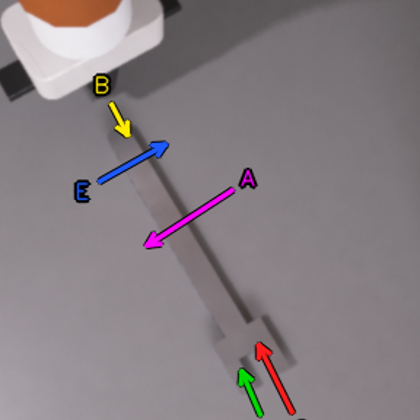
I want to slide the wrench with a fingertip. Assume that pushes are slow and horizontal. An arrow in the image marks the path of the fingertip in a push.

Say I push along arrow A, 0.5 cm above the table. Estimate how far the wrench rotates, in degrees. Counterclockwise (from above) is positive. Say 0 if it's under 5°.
22
